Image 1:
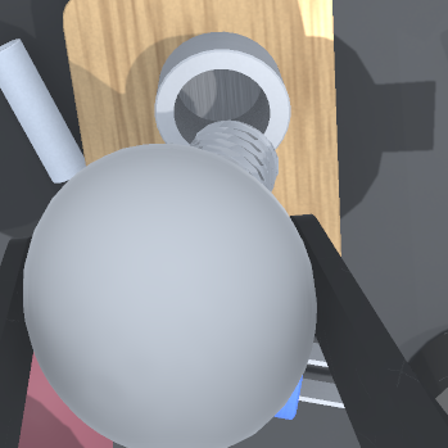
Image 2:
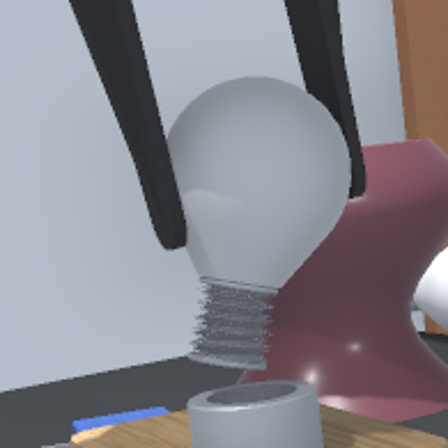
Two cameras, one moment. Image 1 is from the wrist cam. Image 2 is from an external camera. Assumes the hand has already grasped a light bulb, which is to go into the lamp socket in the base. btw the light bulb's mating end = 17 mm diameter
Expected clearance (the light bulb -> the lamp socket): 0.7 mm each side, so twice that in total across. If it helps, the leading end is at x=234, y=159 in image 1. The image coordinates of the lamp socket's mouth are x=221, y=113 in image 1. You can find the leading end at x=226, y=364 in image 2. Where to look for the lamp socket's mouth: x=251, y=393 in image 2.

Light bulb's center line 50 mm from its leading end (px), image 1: x=133, y=342
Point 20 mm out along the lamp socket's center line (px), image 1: x=225, y=161
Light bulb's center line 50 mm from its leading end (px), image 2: x=264, y=120
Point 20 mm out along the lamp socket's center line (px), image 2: x=239, y=295
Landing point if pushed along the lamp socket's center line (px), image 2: x=230, y=391
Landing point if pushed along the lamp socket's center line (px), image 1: x=232, y=145
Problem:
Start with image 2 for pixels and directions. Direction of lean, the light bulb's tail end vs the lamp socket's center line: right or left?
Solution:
Right
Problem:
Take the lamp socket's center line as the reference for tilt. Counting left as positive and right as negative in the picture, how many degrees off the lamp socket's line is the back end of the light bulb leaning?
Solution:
-16°
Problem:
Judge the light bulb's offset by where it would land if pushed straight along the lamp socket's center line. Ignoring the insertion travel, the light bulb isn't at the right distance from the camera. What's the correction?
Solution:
Bring it closer to the camera.
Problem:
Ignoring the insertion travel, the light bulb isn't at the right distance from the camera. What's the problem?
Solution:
It's too far from the camera.
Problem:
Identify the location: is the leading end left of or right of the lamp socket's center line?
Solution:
Left
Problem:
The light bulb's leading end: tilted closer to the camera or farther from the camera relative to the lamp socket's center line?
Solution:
Closer
